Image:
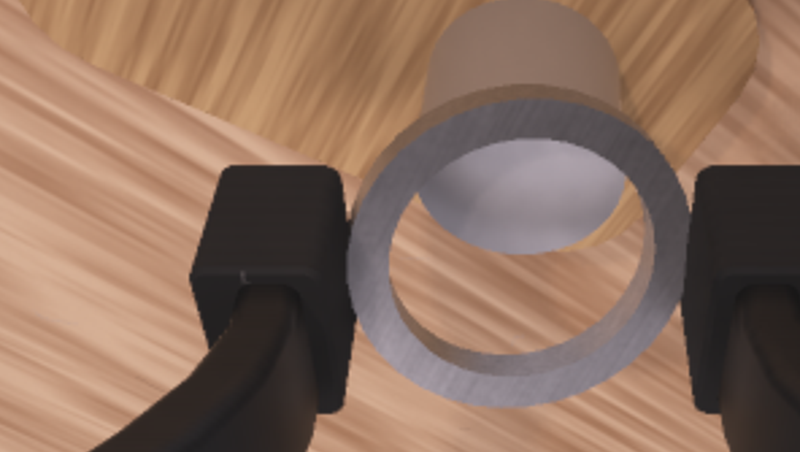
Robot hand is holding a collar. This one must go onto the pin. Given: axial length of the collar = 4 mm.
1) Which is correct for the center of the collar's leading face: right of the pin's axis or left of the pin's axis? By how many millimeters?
0 mm
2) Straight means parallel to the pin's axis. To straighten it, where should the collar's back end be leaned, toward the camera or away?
It should be leaned away from the camera.
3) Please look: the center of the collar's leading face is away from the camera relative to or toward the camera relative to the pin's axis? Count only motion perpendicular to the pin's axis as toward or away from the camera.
Away
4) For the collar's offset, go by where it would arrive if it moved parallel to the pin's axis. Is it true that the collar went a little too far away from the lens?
Yes
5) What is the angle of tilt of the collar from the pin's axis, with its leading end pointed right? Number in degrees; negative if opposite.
-10
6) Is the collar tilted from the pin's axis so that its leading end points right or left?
Left
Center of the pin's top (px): (519, 175)
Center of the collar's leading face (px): (517, 244)
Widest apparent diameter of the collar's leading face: 339 px
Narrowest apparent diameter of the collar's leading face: 295 px
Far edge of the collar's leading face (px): (518, 384)
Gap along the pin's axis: 8 mm
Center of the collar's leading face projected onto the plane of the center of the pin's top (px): (519, 192)
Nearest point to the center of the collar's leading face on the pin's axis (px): (517, 227)
